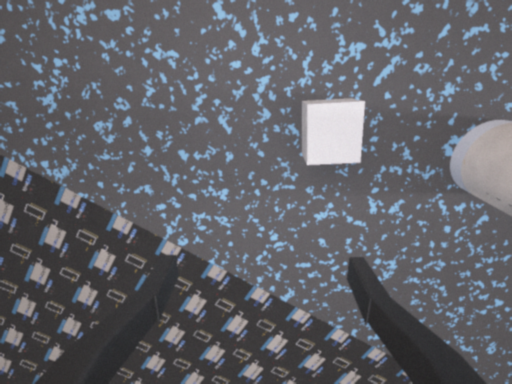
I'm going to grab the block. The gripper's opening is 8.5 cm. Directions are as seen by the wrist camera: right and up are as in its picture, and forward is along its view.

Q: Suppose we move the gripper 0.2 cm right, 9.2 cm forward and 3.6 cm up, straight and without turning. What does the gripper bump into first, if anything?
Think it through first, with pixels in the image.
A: Path of the gripper's tip: (262, 266) to (262, 194)
Height above the table: 12.0 cm to 2.1 cm
Nothing is in the way.
Answer: Nothing

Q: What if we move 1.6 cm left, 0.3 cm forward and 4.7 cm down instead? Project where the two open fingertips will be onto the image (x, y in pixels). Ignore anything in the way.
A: (148, 355) and (314, 358)

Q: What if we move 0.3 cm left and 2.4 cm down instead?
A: (171, 313) and (341, 316)

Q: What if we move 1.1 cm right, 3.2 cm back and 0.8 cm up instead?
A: (184, 265) and (402, 268)
